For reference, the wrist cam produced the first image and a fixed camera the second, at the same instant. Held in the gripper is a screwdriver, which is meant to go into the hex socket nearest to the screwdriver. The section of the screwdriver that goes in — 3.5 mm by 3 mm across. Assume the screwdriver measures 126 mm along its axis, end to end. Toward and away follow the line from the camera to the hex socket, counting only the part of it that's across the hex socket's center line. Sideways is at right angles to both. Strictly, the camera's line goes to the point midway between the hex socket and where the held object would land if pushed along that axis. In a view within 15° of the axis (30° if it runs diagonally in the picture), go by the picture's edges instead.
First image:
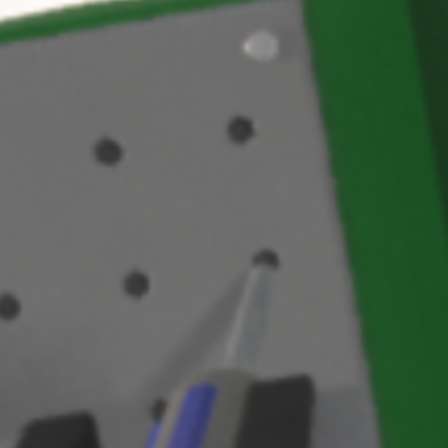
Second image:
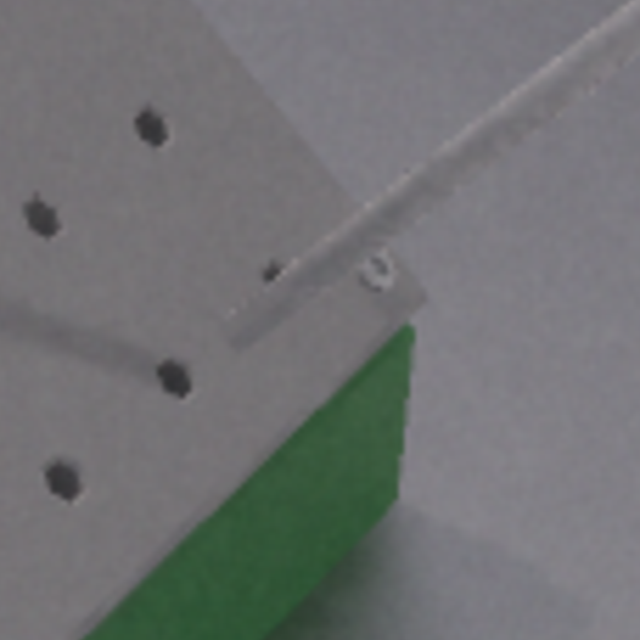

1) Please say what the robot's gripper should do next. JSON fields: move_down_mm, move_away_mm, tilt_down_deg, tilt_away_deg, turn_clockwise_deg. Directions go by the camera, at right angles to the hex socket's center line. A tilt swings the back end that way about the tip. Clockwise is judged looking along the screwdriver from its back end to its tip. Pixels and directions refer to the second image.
{"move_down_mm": 0.0, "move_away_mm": 0.0, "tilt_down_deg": 0, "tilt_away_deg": 0, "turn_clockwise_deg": 0}

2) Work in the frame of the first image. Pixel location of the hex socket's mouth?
(266, 263)

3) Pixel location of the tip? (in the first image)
(263, 275)

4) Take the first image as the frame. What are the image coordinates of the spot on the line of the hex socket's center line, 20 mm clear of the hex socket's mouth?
(258, 295)

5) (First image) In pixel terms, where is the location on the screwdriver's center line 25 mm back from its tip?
(252, 319)

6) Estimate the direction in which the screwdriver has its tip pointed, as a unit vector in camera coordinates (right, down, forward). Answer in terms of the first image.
[-0.03, -0.23, 0.97]

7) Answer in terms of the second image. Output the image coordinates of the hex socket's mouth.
(178, 377)

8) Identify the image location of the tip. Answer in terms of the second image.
(233, 335)

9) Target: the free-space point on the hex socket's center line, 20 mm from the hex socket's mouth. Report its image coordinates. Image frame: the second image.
(319, 269)

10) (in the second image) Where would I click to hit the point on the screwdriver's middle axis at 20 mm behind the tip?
(379, 223)

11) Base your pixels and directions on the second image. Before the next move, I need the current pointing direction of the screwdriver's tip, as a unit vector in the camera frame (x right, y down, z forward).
[-0.63, 0.34, 0.70]

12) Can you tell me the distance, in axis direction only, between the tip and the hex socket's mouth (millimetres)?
8 mm

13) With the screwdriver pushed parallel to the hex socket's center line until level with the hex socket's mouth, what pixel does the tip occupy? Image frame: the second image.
(177, 377)

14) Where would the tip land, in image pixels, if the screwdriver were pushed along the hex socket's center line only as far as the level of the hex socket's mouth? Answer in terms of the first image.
(266, 263)
